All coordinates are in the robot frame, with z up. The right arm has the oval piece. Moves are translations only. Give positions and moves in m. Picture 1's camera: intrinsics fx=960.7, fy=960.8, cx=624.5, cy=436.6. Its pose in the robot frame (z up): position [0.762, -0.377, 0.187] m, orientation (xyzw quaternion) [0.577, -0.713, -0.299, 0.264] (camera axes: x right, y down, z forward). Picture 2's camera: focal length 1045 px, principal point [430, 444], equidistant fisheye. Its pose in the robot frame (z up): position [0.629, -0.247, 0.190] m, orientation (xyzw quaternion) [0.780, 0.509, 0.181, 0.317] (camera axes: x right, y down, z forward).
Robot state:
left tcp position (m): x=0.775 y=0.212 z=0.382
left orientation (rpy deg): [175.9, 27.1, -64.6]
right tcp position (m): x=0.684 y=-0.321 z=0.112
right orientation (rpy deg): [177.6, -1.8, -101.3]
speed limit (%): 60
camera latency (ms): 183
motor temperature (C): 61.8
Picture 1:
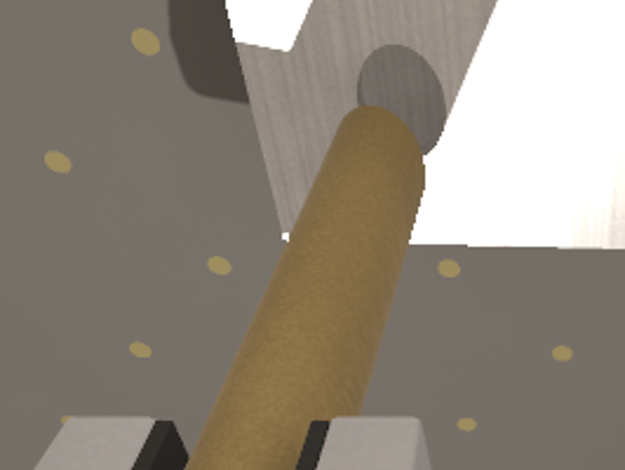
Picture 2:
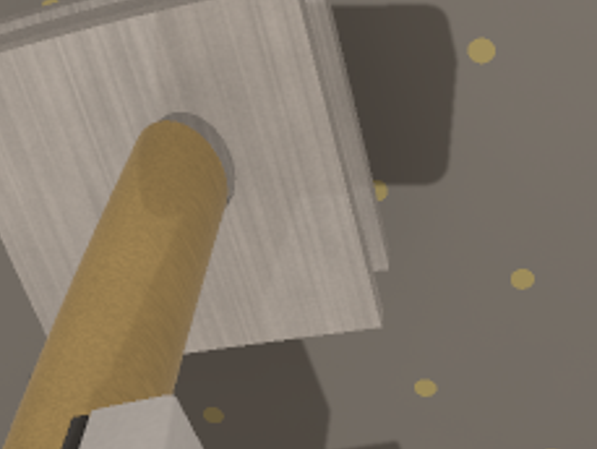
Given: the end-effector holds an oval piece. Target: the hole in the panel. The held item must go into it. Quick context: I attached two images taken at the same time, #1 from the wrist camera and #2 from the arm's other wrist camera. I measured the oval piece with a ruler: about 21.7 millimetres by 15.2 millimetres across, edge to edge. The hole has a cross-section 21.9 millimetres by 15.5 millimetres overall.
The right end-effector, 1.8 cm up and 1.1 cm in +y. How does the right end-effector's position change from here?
x=0.000 y=0.011 z=0.018

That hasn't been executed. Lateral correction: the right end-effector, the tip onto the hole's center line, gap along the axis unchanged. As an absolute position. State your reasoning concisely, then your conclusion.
Now at x=0.684 y=-0.321 z=0.112
Move by x=0.004 y=-0.003 z=0.000
x: 0.684 + 0.004 = 0.688
y: -0.321 - 0.003 = -0.324
z: 0.112 + 0.000 = 0.112
=> x=0.688 y=-0.324 z=0.112
